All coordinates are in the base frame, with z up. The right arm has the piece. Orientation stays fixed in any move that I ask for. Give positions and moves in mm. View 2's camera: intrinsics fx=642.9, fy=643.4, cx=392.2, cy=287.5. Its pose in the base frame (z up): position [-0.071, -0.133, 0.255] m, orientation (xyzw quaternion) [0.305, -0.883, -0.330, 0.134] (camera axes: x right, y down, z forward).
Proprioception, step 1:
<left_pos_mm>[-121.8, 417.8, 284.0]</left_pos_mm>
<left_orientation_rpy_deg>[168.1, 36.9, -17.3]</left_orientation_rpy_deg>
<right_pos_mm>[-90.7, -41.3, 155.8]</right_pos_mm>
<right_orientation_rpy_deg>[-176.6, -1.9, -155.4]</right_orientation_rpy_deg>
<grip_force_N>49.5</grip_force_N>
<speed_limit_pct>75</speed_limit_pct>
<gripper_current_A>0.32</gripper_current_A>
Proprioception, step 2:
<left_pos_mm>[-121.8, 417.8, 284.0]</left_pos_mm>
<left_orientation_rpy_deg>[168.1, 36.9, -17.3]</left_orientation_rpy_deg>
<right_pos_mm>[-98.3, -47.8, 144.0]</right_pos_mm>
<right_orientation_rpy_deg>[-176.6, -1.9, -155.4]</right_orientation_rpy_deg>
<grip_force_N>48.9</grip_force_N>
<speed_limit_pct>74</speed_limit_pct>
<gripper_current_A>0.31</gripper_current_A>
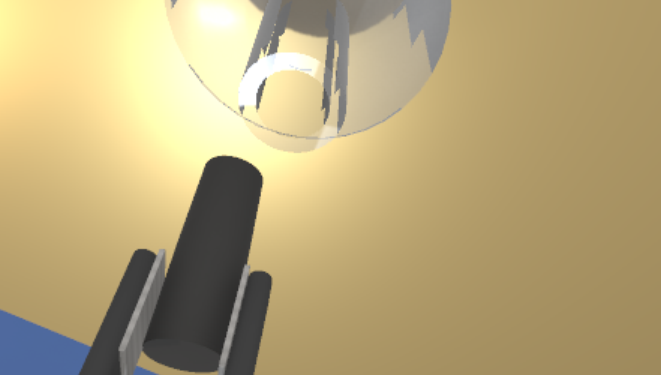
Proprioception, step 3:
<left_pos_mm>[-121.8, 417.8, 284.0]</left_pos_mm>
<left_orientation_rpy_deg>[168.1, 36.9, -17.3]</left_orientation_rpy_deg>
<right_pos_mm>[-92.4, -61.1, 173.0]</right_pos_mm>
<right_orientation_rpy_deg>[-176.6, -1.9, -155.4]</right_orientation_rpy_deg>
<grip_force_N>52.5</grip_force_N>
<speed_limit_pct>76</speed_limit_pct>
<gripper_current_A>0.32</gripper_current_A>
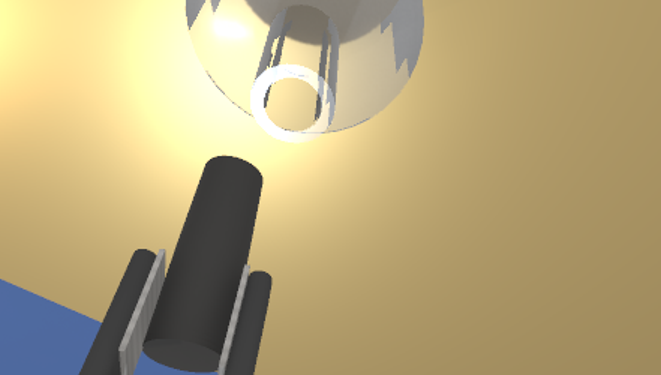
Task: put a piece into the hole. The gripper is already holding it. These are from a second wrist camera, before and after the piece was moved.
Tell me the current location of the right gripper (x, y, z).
[-92.4, -61.1, 173.0]
